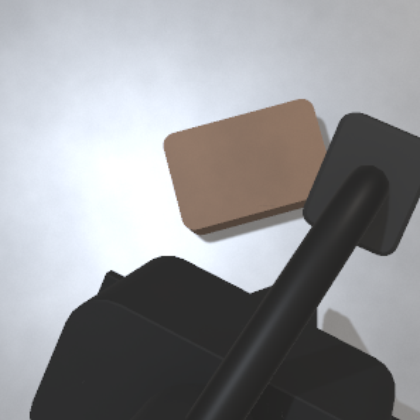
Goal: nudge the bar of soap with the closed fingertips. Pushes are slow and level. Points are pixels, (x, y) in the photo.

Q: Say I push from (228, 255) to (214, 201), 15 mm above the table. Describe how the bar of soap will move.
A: It slides, and turns clockwise by about 15° (seen from above).
